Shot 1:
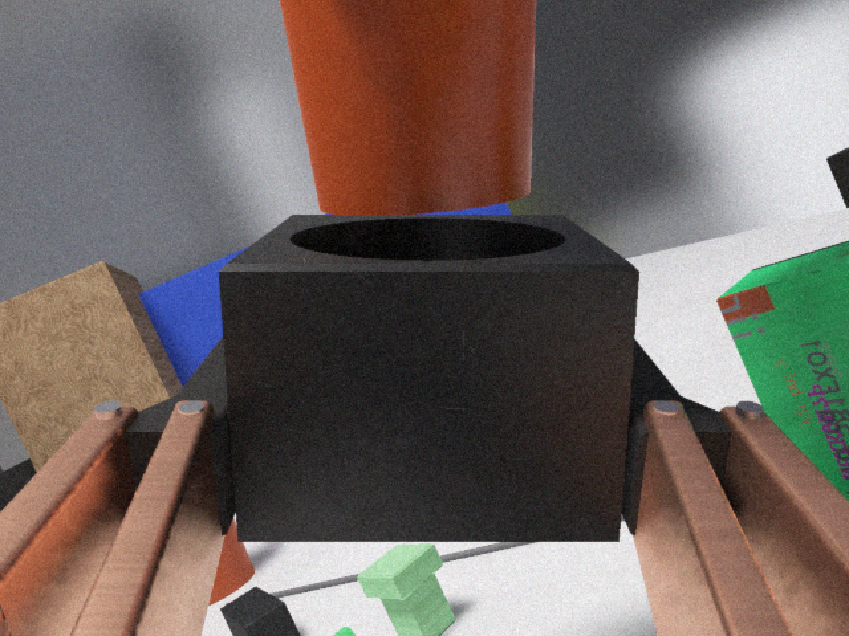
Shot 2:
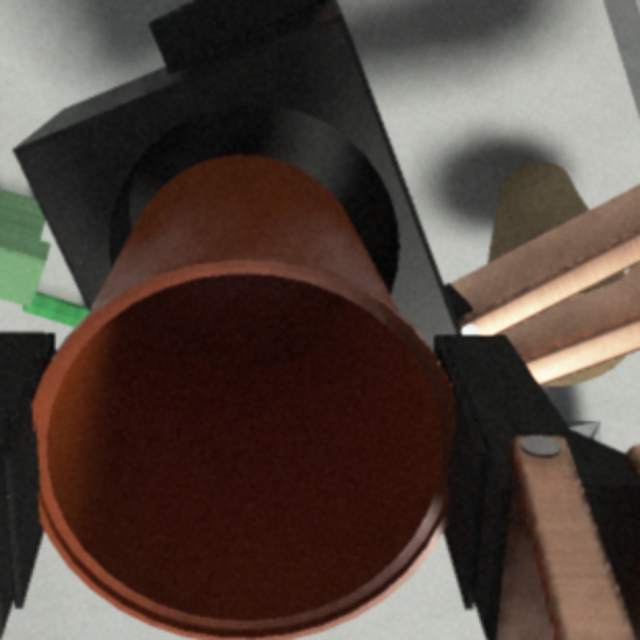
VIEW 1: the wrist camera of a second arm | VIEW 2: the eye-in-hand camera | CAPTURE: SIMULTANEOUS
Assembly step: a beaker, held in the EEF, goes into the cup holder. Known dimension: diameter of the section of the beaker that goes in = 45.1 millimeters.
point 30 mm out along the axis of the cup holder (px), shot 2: [247, 295]
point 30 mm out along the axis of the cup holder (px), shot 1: [427, 90]
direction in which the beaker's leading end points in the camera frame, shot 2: [0.00, -0.38, 0.92]
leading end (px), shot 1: [424, 198]
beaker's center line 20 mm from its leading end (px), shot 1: [417, 102]
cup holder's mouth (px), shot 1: [427, 235]
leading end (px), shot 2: [243, 267]
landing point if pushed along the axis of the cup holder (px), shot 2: [245, 256]
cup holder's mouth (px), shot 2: [253, 250]
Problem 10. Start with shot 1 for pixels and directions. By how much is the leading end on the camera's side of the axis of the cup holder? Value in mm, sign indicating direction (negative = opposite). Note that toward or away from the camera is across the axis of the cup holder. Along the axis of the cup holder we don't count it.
-2.0
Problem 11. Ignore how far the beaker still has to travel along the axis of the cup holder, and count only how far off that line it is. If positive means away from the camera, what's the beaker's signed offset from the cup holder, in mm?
+2.0 mm
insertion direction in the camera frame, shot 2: [0.04, -0.32, 0.95]
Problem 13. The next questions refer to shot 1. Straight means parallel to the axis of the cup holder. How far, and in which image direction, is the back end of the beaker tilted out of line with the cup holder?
5° to the left
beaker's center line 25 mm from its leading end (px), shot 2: [244, 316]
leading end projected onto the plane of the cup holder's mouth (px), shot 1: [424, 234]
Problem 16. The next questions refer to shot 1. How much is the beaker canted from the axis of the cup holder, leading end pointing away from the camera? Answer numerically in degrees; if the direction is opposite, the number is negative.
1
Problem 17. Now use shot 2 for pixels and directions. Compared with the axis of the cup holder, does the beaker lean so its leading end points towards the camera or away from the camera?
towards
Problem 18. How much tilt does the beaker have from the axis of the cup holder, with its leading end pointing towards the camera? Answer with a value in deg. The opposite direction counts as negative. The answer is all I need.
3
